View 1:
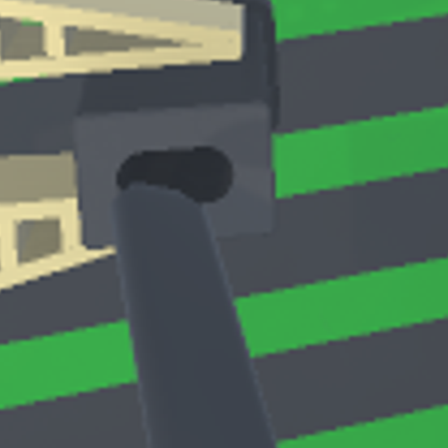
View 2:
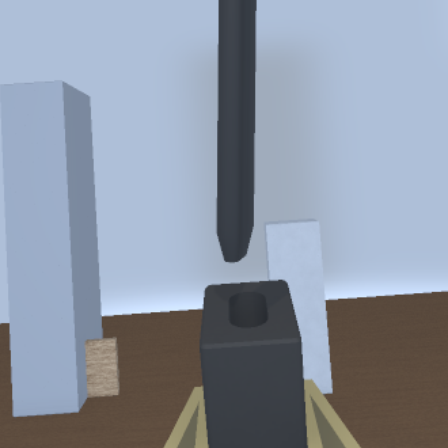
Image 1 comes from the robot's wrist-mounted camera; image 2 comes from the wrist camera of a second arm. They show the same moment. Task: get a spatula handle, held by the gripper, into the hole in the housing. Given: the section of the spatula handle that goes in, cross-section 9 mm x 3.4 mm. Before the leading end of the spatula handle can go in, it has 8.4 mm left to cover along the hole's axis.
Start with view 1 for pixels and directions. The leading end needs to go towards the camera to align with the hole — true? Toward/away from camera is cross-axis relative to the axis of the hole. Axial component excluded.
no

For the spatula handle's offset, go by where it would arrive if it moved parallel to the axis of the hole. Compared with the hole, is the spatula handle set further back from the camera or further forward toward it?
Further forward

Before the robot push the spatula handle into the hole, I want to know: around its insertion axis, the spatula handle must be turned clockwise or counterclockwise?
Counterclockwise

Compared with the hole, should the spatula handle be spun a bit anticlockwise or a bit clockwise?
anticlockwise

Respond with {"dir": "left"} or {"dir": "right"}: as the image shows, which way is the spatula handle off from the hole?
{"dir": "left"}

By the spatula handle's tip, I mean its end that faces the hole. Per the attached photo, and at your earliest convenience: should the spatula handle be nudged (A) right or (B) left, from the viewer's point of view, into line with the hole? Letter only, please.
A

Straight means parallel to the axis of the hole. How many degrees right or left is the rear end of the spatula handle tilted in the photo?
8° right.

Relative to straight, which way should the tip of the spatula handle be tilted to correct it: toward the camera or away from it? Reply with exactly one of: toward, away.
away

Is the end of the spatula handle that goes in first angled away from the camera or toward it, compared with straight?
toward
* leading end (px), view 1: (155, 196)
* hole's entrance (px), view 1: (175, 177)
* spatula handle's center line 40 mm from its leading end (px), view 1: (211, 435)
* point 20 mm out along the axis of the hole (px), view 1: (169, 256)
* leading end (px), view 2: (235, 257)
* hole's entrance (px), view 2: (247, 308)
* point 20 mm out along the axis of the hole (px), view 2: (238, 173)
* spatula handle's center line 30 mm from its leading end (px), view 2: (237, 41)
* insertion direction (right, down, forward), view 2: [0.07, 0.98, 0.16]
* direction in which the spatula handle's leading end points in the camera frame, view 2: [-0.01, 1.00, 0.03]
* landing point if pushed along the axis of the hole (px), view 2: (239, 314)
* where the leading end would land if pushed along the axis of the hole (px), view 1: (158, 166)

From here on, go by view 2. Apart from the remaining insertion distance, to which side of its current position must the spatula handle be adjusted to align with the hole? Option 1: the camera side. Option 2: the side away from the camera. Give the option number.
2

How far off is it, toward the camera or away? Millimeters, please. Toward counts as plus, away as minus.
+1.5 mm
